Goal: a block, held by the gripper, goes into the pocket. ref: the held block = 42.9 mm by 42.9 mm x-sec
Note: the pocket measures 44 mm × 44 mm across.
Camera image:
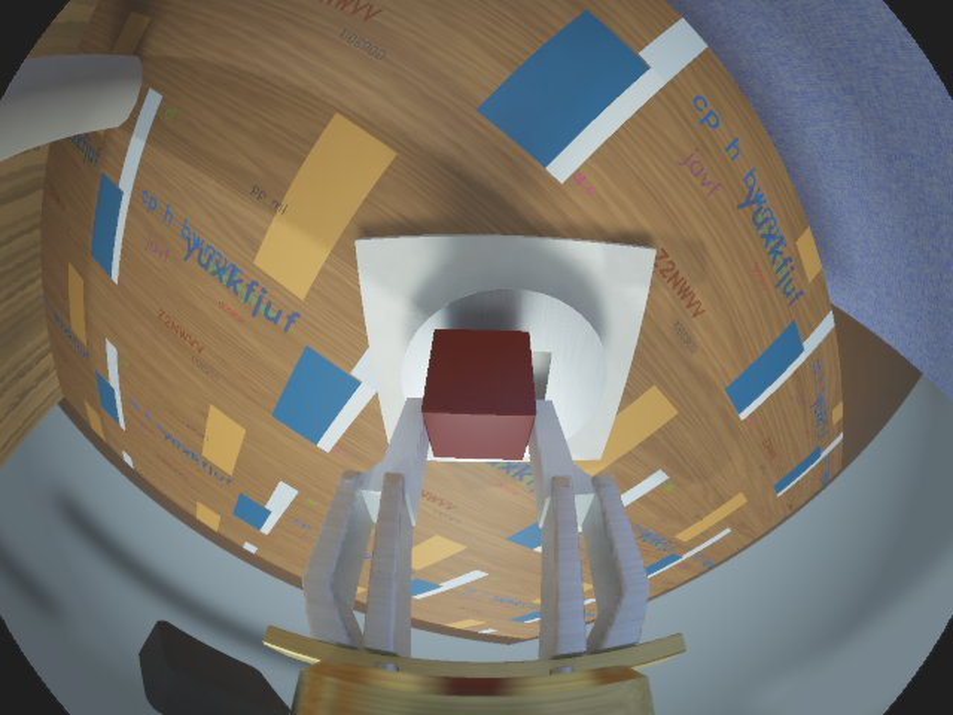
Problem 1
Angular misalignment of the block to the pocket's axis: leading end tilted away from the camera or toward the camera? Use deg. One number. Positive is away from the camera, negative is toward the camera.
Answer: -18
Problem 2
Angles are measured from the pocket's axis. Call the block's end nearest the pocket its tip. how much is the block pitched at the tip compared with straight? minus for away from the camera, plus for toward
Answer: +18°
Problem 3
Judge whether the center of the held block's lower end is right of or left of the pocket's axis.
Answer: Left
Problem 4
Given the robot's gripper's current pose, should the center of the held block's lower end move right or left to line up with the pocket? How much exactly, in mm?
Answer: Right, 14.5 mm
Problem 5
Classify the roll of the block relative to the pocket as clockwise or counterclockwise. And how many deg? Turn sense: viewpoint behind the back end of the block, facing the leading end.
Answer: 0°
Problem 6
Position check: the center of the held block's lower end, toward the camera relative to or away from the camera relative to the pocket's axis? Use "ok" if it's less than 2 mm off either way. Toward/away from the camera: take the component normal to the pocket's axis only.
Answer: Toward
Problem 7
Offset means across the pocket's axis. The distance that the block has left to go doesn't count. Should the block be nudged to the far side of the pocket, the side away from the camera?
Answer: Yes
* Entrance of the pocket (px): [510, 384]
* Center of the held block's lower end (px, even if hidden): [481, 359]
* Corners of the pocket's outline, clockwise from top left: [471, 350], [552, 352], [542, 413], [471, 413]
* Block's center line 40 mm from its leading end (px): [478, 431]
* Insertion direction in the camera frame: [0.02, -0.52, 0.86]
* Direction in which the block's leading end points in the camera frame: [0.04, -0.76, 0.65]
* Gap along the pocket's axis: 14.5 mm
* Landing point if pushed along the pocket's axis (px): [481, 345]
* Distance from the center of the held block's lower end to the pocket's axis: 30.5 mm
